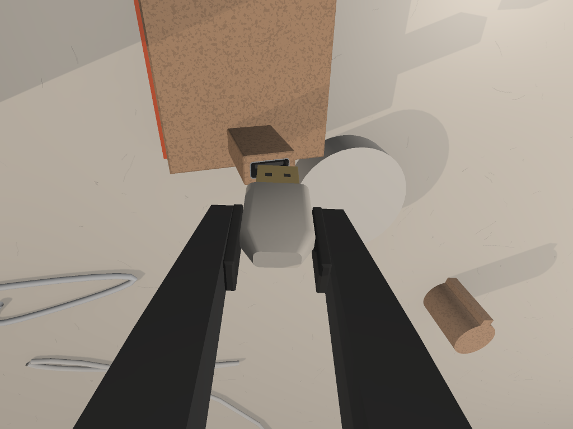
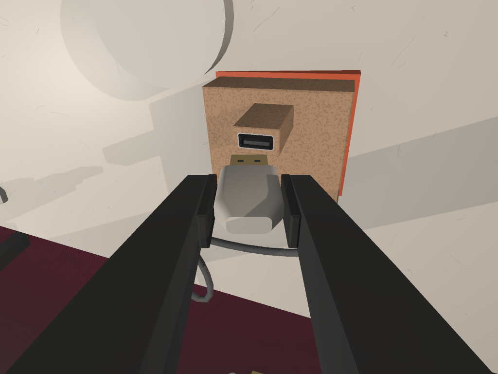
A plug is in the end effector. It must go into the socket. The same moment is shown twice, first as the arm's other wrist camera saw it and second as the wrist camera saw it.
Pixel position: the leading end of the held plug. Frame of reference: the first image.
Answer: (277, 171)
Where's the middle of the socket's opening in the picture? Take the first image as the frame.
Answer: (270, 168)
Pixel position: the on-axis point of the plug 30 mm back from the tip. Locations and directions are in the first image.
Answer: (277, 236)
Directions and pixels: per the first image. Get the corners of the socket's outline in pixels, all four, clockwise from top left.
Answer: (250, 163), (288, 158), (288, 173), (251, 178)
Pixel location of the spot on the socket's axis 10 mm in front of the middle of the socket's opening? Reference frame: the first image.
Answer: (279, 181)
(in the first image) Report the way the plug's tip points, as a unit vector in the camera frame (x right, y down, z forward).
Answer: [-0.02, -0.60, 0.80]
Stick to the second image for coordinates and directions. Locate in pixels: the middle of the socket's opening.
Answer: (255, 141)
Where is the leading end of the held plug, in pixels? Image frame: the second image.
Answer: (248, 160)
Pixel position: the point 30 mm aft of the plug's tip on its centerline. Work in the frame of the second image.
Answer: (248, 207)
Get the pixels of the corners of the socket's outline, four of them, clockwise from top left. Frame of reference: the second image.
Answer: (238, 133), (272, 136), (272, 150), (239, 146)
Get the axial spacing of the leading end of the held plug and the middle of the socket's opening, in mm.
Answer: 9.2 mm
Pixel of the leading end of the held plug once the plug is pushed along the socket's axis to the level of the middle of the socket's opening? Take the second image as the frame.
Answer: (256, 149)
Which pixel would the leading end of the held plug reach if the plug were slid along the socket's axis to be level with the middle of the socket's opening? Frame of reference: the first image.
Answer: (269, 160)
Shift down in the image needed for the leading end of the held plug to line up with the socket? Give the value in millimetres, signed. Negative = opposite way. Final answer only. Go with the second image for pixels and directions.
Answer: -2.9
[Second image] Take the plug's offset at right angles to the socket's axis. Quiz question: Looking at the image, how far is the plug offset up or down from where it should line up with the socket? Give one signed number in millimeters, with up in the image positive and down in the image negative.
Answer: -2.9 mm
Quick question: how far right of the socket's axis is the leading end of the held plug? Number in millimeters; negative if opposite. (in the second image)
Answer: 0.3
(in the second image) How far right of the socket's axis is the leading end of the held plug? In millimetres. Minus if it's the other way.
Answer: 0.3
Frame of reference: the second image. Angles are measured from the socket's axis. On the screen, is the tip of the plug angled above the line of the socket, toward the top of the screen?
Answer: No
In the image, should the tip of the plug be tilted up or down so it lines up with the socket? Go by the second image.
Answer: up
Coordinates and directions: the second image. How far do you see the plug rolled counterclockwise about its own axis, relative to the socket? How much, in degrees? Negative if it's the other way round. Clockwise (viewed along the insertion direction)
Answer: -1.5
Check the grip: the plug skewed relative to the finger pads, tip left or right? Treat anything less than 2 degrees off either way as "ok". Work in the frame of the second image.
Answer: ok
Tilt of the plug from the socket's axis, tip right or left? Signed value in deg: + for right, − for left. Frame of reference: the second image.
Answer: -16.9
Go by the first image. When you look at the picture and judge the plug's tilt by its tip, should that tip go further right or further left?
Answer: The tip should go further left.
